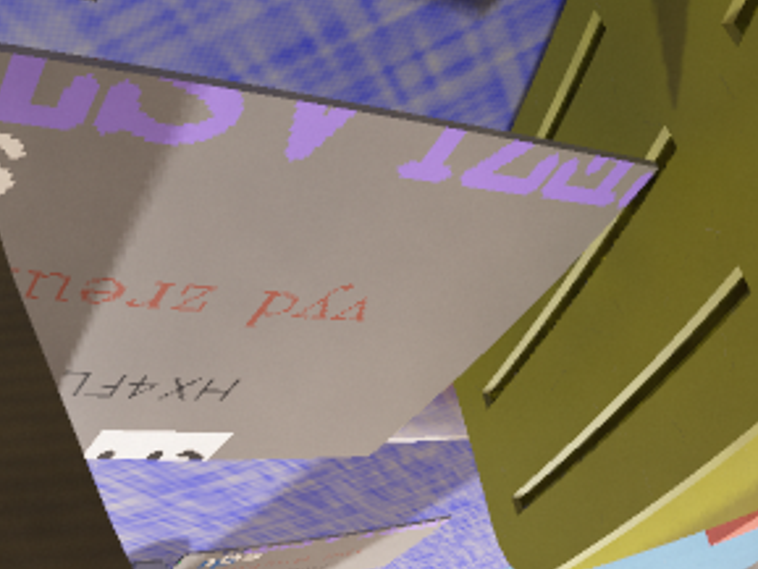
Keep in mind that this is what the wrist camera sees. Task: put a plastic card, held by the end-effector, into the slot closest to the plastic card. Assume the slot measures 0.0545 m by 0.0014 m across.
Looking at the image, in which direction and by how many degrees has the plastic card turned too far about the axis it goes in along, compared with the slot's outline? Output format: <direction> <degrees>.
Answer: counterclockwise 4
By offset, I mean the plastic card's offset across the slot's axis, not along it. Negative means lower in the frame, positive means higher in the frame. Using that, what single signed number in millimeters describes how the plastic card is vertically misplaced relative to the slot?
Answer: -2.8 mm
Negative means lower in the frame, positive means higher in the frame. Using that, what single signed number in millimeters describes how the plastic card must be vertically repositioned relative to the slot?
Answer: +2.8 mm
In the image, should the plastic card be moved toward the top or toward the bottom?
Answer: Top
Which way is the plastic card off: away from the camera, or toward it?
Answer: toward
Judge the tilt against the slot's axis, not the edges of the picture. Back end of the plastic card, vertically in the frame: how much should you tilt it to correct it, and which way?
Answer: 8°, down
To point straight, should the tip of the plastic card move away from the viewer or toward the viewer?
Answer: toward
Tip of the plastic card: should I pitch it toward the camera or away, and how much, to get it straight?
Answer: Toward, 19°
